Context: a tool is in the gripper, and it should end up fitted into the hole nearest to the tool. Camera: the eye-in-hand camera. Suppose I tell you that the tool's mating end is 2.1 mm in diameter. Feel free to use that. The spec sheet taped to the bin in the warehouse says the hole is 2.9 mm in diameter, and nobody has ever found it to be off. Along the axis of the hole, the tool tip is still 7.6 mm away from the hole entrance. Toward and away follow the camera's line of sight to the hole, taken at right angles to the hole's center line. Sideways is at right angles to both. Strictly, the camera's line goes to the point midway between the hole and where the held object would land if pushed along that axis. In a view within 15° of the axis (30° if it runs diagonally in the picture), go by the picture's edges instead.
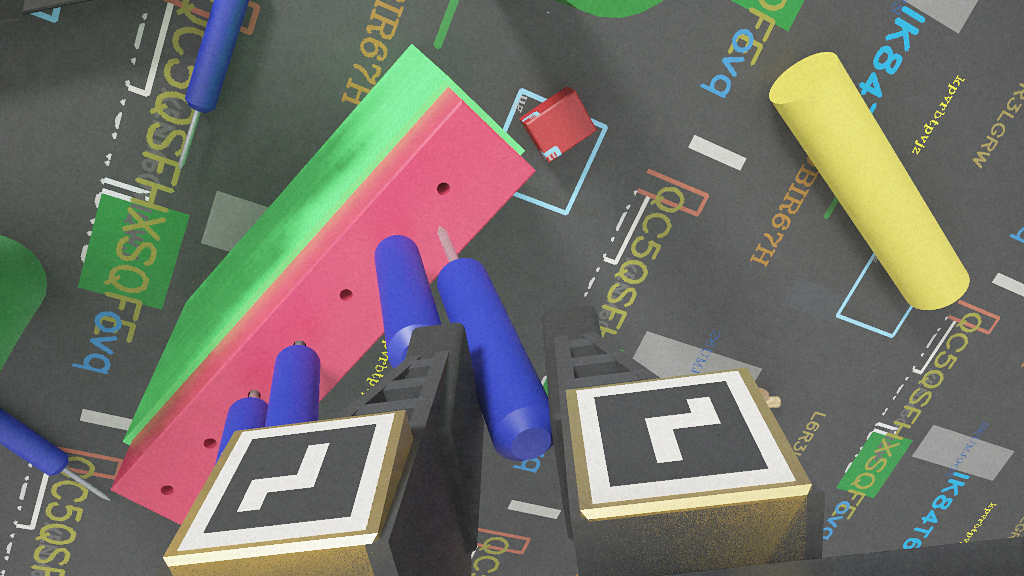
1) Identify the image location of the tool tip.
(439, 226)
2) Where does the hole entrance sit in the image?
(443, 188)
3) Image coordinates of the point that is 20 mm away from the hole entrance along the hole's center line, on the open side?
(457, 216)
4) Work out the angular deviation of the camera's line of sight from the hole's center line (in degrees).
17.1°
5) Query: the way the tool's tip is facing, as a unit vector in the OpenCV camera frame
[-0.26, -0.49, 0.83]
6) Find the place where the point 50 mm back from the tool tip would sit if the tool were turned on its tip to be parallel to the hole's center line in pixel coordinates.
(482, 330)
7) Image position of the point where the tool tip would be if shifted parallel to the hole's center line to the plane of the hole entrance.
(435, 215)
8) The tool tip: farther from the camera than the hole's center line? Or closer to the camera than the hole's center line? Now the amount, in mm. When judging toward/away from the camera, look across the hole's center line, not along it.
farther, 4.9 mm
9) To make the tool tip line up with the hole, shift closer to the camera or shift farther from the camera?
closer
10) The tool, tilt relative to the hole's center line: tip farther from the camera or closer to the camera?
closer
